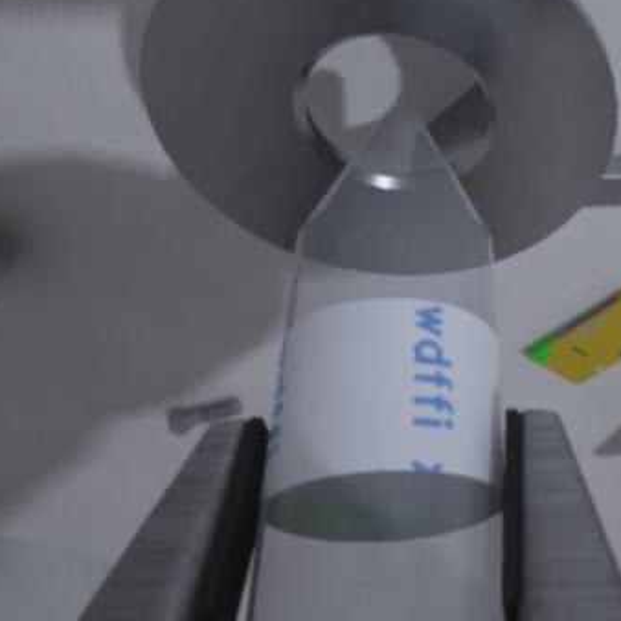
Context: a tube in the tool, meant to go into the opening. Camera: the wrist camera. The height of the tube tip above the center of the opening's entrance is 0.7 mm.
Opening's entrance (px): (396, 117)
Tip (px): (401, 123)
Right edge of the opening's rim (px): (486, 135)
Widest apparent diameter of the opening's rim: 188 px
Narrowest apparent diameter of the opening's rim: 141 px
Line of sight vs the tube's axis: 48°
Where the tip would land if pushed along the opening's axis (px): (402, 121)

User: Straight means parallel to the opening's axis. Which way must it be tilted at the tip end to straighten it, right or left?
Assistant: right

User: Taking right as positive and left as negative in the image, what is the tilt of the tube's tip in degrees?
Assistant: -6°

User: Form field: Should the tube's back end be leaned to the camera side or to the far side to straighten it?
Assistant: The back end should be leaned 7° to the camera side.

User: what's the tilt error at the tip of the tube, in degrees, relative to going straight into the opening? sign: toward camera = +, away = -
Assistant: +7°

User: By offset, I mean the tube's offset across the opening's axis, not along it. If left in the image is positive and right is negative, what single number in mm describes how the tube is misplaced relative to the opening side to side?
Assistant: -1.0 mm

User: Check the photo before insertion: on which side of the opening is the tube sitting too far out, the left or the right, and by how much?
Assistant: The right, 1.0 mm

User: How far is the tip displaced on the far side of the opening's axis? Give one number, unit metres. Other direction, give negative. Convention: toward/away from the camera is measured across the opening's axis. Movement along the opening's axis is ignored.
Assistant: 0.0005

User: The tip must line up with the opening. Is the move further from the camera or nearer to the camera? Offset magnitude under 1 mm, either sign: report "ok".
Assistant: ok
